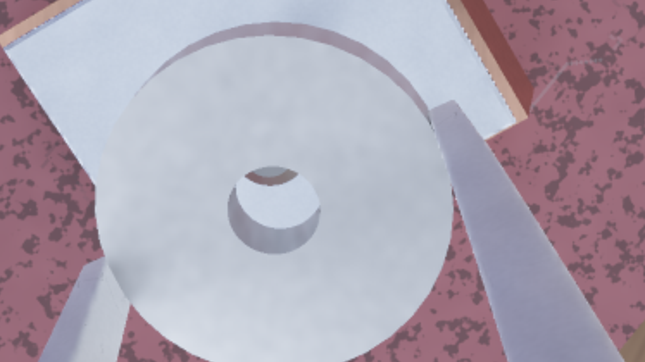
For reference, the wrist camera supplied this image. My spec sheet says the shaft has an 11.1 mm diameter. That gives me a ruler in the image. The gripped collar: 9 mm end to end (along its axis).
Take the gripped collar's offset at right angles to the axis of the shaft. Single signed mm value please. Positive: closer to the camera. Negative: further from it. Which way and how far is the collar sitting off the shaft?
-3.9

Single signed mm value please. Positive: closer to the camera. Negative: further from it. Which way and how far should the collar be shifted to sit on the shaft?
3.9

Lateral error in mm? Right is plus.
2.6 mm

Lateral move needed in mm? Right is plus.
-2.6 mm
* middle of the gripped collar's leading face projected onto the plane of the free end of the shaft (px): (280, 183)
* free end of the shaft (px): (268, 152)
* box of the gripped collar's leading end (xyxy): [111, 22, 447, 340]

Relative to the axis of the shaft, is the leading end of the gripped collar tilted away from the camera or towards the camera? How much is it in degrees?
0 degrees
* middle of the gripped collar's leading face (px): (279, 187)
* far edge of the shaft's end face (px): (262, 176)
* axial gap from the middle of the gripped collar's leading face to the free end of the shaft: 1.6 mm
